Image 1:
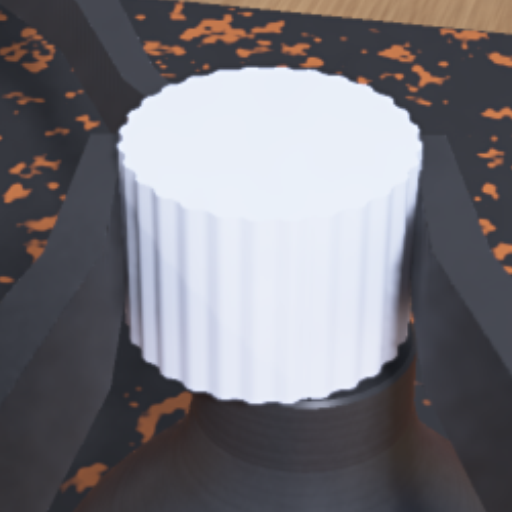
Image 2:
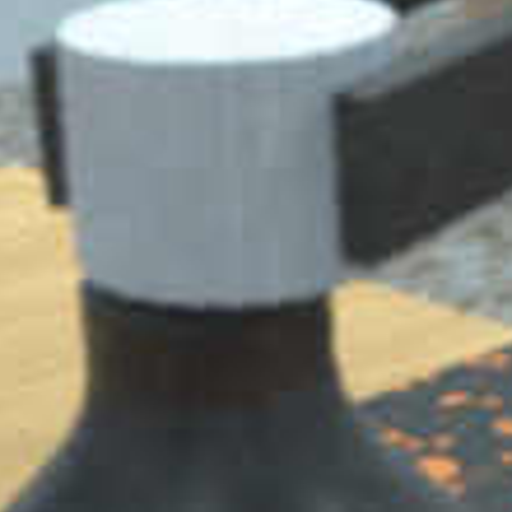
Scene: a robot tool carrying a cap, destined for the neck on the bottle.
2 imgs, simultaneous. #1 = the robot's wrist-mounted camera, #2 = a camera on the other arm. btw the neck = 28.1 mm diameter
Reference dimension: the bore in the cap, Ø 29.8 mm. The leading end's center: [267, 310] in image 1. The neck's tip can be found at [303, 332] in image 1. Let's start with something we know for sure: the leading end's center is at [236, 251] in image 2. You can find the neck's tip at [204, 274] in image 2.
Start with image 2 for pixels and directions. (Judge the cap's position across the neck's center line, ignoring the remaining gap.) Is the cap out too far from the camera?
No
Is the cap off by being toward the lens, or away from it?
Toward the lens, 2.6 mm.
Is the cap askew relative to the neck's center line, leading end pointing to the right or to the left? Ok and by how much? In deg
1 deg left
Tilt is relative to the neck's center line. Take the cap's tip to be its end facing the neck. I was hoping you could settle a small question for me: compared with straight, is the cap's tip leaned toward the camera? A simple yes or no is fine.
Yes
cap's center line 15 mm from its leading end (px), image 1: [269, 207]
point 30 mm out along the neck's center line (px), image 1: [306, 118]
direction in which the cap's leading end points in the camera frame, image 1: [-0.01, 0.87, 0.49]
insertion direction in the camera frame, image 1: [0.00, 0.89, 0.46]
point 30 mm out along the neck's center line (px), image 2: [185, 1]
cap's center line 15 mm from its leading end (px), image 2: [229, 114]
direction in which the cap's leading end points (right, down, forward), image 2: [0.04, 0.91, 0.42]
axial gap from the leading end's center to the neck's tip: 3.4 mm
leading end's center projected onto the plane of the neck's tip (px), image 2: [238, 280]
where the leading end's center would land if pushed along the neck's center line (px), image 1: [267, 333]
